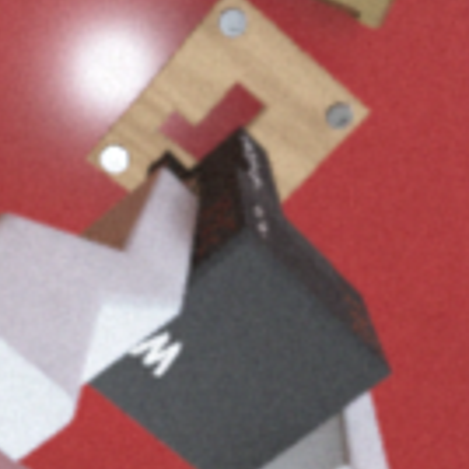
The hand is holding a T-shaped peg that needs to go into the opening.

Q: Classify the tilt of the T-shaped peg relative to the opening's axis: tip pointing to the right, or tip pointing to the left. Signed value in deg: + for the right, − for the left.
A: -3

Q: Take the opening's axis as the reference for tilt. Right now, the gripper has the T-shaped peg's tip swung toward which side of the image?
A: Left

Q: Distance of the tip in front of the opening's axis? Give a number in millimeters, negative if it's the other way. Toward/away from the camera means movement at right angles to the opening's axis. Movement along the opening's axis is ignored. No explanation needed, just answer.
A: -3

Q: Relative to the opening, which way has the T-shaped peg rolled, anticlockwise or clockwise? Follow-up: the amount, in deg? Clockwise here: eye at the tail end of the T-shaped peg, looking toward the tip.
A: clockwise, 8°

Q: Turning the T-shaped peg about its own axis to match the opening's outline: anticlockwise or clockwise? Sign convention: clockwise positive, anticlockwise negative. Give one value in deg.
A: -8
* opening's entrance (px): (221,127)
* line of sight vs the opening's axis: 20°
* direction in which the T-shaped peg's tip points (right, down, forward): [-0.09, -0.42, 0.91]
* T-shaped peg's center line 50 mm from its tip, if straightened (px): (212,285)
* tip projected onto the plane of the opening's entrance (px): (219,138)
